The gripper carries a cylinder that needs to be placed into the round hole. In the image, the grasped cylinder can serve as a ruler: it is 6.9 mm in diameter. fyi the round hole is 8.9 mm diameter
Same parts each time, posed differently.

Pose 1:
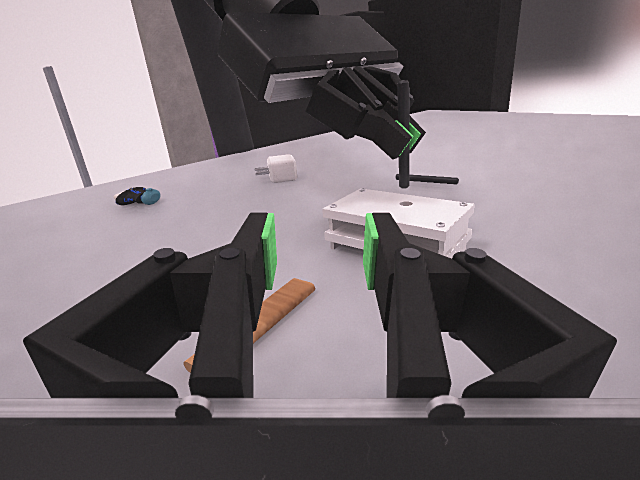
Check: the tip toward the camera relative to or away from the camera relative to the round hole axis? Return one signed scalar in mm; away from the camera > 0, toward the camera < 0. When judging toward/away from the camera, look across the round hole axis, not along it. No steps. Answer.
2.2

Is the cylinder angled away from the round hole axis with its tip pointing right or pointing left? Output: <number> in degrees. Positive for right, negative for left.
1
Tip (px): (404, 187)
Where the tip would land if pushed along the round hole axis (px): (404, 202)

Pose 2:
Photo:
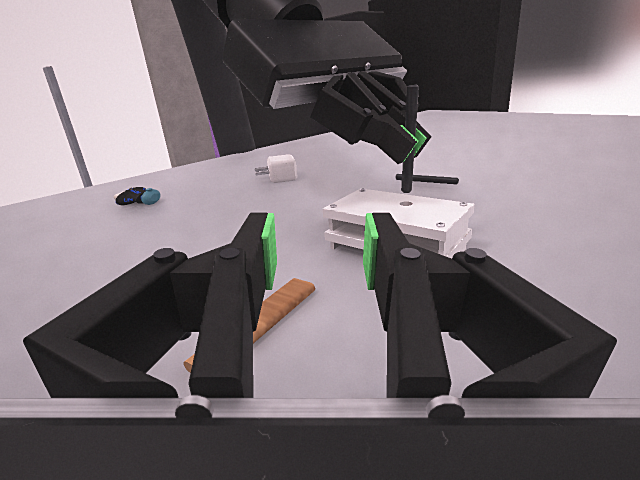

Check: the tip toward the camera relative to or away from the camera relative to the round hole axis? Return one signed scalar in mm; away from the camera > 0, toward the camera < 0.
-0.1

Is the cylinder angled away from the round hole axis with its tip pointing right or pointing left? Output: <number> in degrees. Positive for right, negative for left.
-3
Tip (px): (406, 192)
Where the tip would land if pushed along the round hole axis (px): (406, 203)

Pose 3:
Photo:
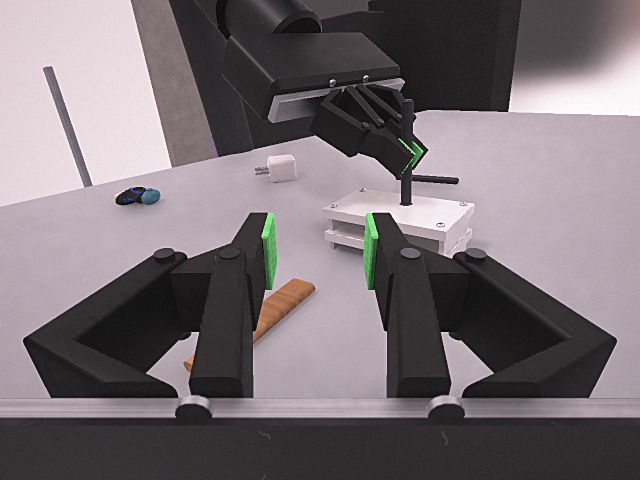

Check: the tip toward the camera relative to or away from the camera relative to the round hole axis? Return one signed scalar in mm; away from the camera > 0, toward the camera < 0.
0.0

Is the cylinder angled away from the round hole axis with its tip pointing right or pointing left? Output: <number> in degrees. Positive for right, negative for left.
0
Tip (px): (406, 203)
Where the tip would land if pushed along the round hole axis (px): (406, 203)

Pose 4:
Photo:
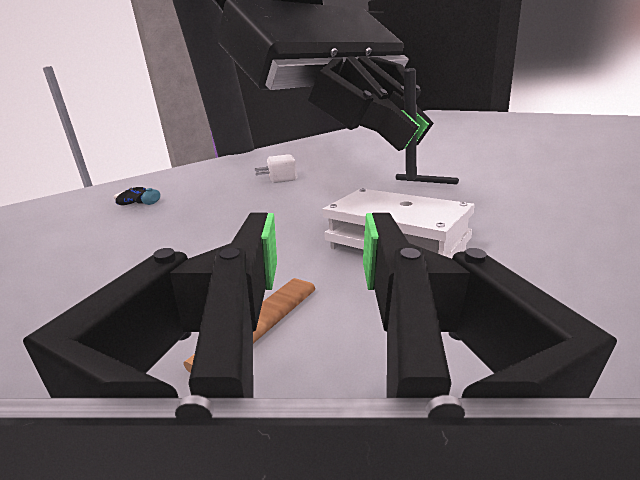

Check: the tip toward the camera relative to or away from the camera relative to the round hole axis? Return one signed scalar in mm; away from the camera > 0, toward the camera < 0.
-2.1

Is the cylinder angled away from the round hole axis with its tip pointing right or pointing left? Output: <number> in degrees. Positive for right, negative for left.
2
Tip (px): (411, 179)
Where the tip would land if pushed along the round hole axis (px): (410, 204)

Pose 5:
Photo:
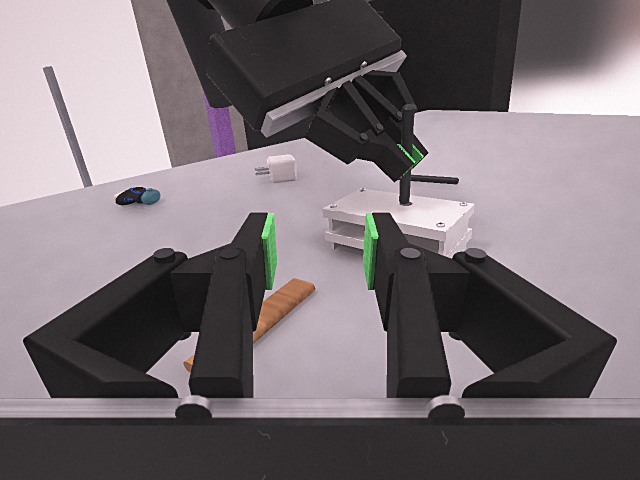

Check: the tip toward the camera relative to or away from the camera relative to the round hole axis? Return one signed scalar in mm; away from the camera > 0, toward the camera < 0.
0.4

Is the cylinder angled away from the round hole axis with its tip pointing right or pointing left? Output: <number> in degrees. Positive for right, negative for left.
-2
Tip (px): (404, 202)
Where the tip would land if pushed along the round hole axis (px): (404, 203)

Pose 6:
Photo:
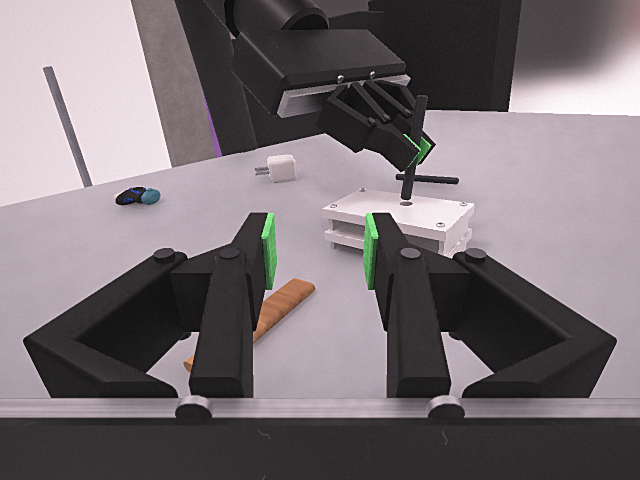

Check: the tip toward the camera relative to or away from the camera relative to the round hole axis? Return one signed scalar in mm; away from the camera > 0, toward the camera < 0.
0.3

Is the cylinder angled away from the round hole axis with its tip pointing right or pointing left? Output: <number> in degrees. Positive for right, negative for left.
-8
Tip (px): (405, 199)
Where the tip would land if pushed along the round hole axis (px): (405, 203)

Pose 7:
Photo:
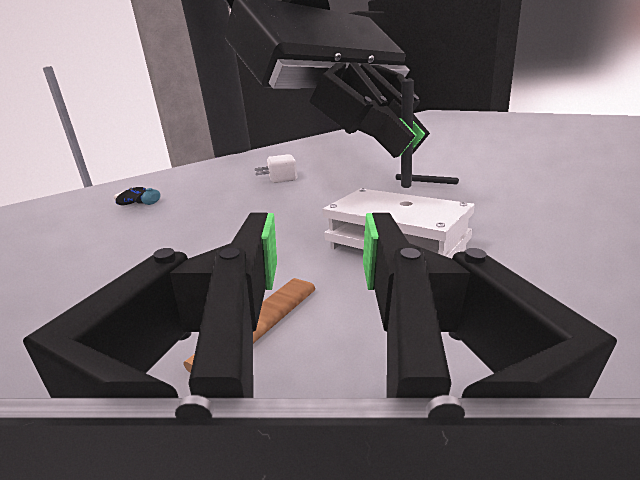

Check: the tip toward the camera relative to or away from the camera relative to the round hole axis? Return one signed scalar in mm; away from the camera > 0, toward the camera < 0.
0.0

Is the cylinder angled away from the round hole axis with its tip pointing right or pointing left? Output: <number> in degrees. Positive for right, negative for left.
0
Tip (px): (406, 187)
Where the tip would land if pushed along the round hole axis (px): (406, 203)
